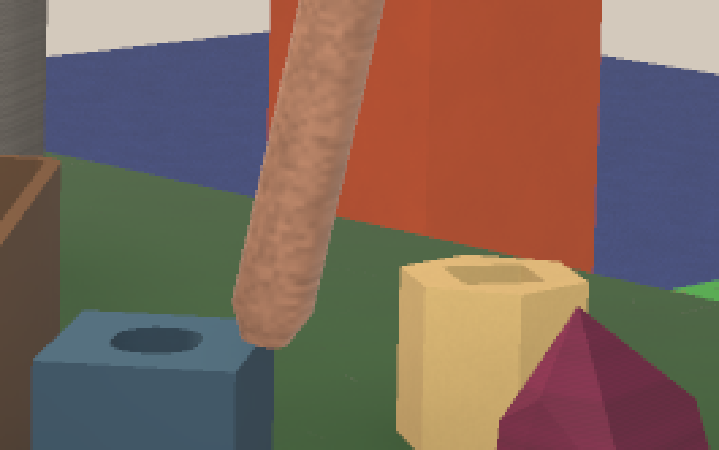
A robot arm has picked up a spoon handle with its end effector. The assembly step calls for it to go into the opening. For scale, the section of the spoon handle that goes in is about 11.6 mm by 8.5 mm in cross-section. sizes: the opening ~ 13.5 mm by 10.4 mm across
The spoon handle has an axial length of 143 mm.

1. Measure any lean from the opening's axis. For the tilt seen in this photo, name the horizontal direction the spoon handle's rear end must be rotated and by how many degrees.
Left, 11°
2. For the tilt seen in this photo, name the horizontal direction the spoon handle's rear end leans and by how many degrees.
Right, 11°
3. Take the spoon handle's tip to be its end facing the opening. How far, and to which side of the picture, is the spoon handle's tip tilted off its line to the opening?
11° to the left
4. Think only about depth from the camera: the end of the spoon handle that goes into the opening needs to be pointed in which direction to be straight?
Toward the camera
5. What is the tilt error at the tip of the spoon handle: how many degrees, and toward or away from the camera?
3° away from the camera
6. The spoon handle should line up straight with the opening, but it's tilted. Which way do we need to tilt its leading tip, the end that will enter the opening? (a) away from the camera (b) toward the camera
b
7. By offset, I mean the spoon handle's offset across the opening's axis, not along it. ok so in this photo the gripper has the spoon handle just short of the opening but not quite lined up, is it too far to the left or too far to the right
too far to the right
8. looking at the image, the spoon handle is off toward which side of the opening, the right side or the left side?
the right side
